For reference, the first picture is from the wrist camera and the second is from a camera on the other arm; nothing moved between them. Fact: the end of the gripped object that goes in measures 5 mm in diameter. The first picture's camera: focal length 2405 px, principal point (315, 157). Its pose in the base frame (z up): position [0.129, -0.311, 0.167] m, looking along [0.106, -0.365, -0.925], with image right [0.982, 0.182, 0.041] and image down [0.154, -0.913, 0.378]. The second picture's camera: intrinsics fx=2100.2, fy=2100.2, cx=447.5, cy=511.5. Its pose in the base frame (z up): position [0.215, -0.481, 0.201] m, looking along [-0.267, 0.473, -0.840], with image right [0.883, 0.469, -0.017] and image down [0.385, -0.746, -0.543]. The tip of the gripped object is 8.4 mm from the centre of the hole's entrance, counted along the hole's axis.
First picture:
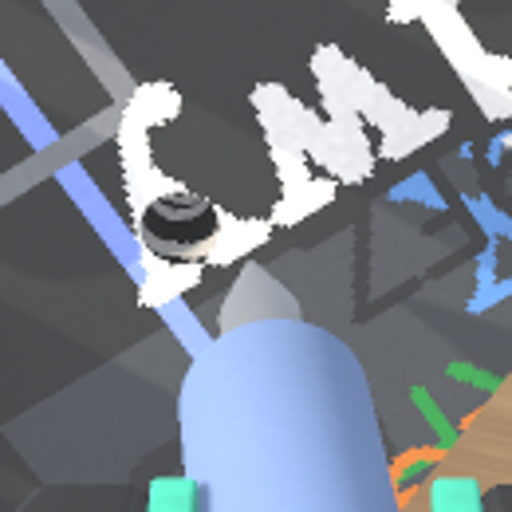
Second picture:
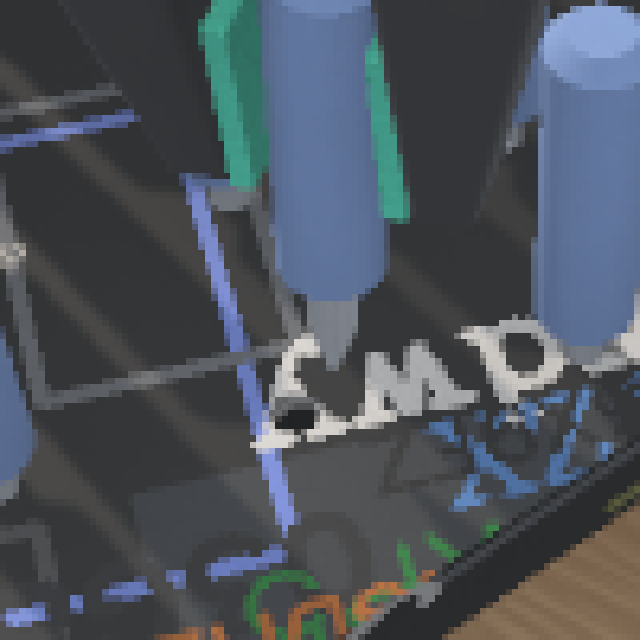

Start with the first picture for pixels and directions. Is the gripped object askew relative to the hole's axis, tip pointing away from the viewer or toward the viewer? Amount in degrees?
1° toward

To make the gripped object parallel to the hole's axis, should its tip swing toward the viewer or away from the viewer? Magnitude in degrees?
1° away

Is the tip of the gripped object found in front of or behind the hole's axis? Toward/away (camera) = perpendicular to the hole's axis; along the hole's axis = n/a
In front

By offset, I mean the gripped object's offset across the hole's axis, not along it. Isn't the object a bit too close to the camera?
Yes

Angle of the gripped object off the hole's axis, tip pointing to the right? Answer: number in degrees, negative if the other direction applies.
-3

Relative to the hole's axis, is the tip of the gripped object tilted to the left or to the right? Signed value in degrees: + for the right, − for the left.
-3

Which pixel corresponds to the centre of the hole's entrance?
(179, 228)

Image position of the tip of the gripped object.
(251, 265)

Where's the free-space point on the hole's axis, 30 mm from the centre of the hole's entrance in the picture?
(173, 449)

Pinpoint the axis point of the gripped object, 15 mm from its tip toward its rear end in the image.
(270, 377)

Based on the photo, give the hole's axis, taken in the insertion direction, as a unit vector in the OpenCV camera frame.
[-0.04, -0.38, 0.92]

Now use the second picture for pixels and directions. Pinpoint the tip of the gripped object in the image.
(334, 368)

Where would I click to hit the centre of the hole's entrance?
(294, 412)

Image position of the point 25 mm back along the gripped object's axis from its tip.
(330, 211)

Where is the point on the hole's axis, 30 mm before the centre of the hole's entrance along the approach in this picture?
(269, 226)

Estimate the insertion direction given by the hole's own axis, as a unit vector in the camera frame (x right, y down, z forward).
[0.02, 0.54, 0.84]

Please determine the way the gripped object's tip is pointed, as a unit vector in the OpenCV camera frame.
[-0.03, 0.52, 0.85]

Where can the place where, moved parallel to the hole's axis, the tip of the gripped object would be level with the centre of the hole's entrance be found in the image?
(339, 415)

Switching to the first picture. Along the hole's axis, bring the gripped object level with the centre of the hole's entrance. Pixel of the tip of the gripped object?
(249, 212)
